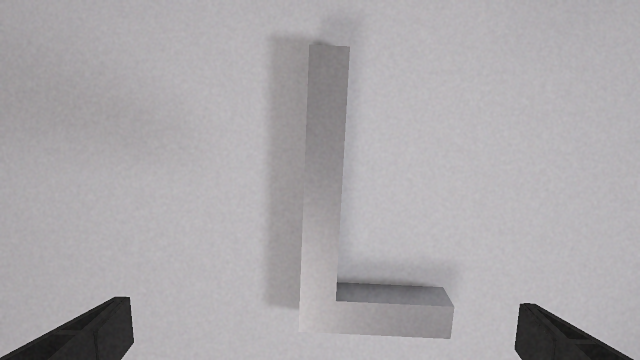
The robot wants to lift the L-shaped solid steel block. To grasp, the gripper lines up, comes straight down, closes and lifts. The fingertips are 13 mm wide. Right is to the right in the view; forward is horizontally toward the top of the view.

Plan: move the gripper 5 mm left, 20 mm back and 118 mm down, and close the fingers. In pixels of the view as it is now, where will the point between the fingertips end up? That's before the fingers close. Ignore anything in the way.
(315, 238)

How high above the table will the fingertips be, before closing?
11 mm

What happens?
It's held firmly, and lifts cleanly.
